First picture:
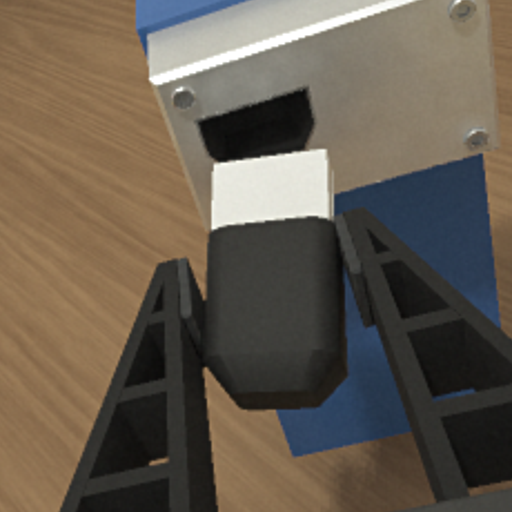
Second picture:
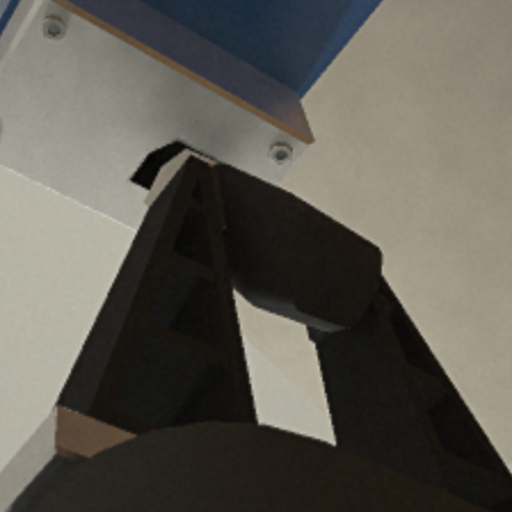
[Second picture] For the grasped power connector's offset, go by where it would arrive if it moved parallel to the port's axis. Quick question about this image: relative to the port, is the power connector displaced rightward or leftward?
It's displaced rightward.

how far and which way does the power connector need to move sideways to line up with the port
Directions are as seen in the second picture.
1.9 mm left

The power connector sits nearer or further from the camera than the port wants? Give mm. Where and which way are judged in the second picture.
Nearer, 3.9 mm.

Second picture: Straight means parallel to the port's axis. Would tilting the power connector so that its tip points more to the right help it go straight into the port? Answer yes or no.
yes

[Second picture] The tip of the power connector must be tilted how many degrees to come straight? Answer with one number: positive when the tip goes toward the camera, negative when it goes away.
+9°
